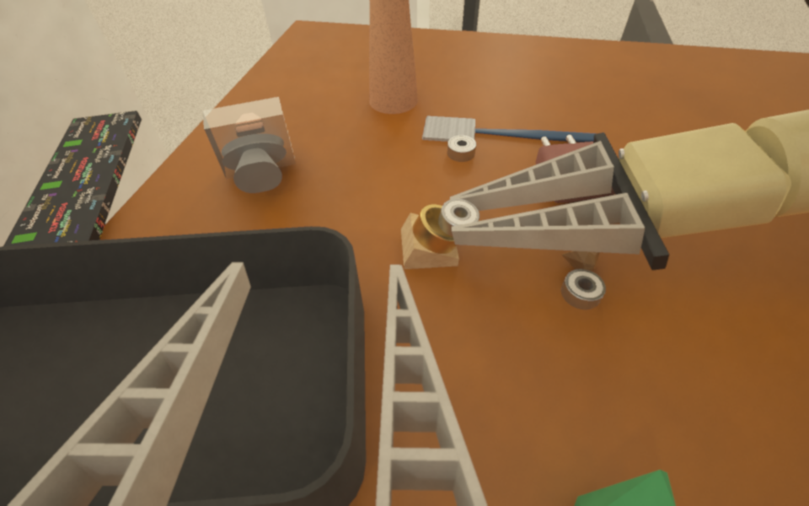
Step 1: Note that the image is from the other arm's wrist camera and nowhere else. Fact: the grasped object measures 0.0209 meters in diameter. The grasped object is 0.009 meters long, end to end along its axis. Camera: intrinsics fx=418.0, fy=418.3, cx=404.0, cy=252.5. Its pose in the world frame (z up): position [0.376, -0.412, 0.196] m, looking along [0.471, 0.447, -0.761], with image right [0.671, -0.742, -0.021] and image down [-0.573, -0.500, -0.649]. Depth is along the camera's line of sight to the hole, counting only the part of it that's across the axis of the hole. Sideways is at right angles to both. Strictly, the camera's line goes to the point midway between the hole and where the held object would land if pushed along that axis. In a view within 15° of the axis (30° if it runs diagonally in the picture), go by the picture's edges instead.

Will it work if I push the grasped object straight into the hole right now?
Not yet. Tilt the grasped object's rear end 11° to the right and 12° away from the viewer, pivoting on its leading end. Move the grasped object 0.0067 m to the left and 0.0008 m away from the viewer. Then slide it straight in.
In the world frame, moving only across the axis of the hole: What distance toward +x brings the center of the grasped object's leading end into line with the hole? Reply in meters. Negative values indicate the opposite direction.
-0.0006
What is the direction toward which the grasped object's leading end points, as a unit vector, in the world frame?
[-0.05, 0.15, -0.99]
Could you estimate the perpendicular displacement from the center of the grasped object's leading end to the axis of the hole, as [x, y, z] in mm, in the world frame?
[-0.6, 6.4, 2.2]
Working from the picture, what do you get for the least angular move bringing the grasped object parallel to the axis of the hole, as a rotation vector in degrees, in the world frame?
[8, 14, 2]
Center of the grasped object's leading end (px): [456, 223]
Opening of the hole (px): [443, 221]
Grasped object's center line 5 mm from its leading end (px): [459, 217]
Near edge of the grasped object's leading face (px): [449, 235]
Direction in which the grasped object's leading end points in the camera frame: [-0.13, 0.59, 0.79]
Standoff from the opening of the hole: 0.0051 m
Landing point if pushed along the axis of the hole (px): [452, 229]
